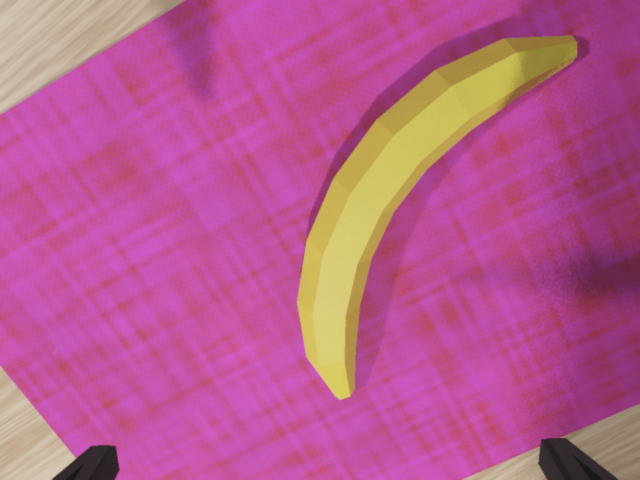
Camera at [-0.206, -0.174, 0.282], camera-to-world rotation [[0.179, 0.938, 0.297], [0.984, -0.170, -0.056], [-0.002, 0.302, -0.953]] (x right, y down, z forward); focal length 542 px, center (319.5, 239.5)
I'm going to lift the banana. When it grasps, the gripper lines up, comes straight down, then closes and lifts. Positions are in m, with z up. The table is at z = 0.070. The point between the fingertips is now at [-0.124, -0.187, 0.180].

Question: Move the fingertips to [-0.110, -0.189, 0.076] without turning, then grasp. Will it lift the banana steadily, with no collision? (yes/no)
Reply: yes
